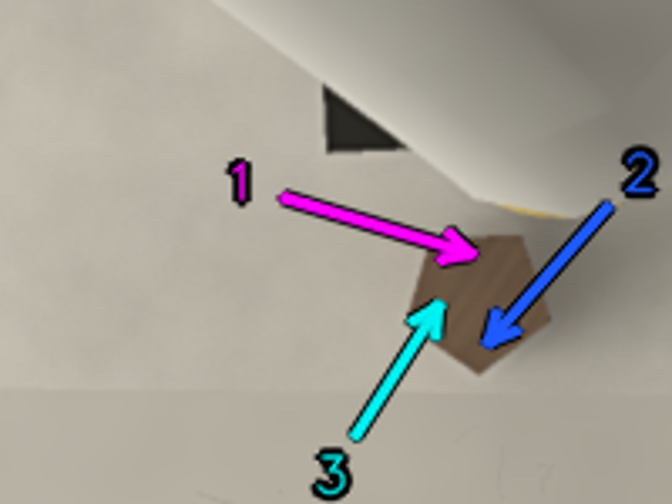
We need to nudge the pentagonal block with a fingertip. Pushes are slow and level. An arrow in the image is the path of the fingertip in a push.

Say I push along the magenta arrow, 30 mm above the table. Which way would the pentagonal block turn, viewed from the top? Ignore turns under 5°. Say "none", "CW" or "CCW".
CW
